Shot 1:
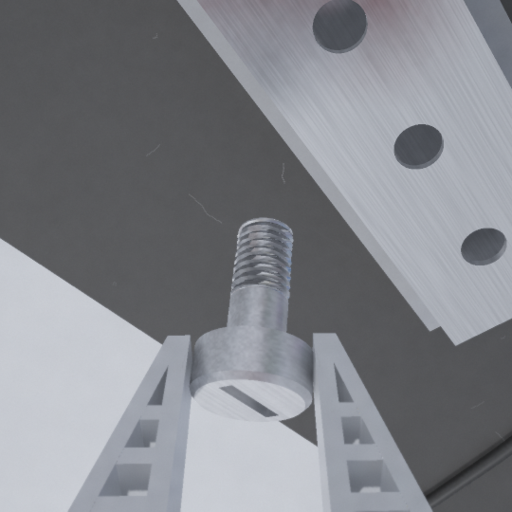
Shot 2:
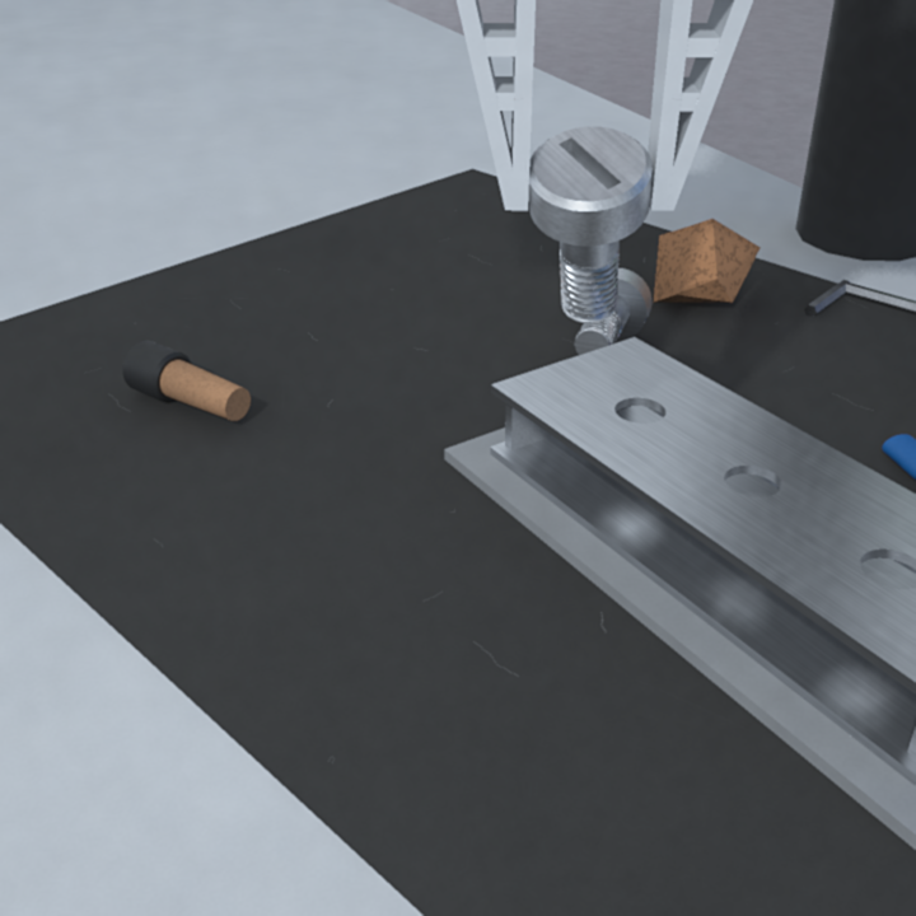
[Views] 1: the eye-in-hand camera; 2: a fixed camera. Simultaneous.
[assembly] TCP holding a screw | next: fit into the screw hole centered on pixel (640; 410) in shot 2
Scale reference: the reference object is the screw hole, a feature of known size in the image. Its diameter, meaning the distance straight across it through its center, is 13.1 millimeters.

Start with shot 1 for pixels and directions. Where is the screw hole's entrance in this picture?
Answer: (340, 26)
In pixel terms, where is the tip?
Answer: (265, 232)
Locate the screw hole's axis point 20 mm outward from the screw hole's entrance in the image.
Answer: (348, 55)
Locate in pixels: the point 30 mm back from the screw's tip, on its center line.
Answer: (253, 363)
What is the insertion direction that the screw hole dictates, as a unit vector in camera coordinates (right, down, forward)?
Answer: [-0.01, -0.57, 0.82]
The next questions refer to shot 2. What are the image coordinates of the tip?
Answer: (589, 303)
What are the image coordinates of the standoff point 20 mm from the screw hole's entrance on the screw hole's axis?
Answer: (647, 340)
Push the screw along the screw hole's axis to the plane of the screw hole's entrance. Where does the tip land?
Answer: (577, 474)
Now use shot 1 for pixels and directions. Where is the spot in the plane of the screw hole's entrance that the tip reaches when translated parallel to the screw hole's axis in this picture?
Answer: (264, 142)
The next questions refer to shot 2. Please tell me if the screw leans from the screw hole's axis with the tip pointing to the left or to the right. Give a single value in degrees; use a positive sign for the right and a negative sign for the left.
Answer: 1.9
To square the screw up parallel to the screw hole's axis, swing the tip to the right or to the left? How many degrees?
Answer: left, 1.9°
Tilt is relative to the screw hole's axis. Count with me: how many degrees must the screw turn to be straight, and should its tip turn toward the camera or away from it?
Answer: 23.2 degrees, toward the camera.
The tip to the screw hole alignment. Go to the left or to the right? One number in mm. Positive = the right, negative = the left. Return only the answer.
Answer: 14
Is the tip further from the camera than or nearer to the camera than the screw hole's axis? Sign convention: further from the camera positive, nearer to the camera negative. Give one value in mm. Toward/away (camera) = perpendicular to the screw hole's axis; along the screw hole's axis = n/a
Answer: -32
